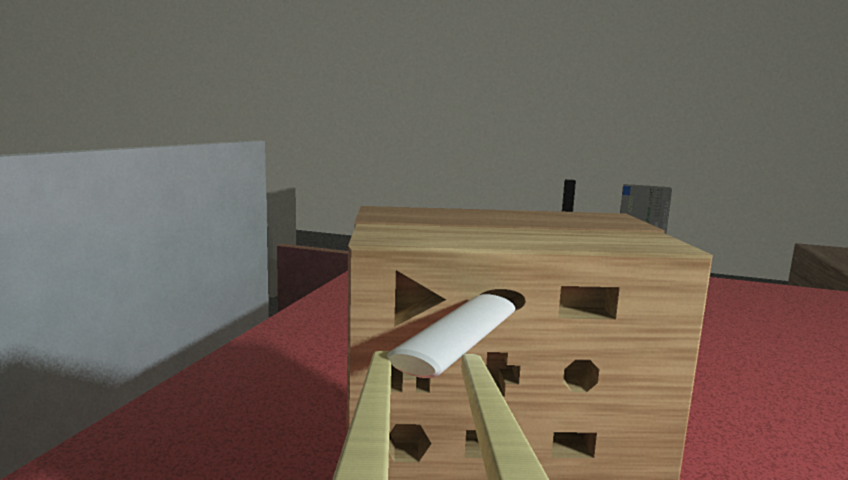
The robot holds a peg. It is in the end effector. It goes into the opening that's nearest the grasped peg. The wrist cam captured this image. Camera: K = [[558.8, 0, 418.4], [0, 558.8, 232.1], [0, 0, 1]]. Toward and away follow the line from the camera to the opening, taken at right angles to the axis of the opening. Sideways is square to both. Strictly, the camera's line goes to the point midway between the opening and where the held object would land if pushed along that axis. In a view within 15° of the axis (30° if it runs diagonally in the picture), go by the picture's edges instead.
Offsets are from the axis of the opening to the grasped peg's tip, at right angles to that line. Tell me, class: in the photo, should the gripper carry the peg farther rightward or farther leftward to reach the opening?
It should carry it farther rightward.
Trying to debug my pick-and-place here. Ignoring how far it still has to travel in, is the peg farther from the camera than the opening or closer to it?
Closer
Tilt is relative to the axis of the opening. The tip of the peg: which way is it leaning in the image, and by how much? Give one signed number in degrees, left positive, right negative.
-25°
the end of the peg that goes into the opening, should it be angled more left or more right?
left
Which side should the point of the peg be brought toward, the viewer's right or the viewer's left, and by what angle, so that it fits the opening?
The viewer's left, 25°
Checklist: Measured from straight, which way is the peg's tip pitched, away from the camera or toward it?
The tip is pitched 17° away from the camera.
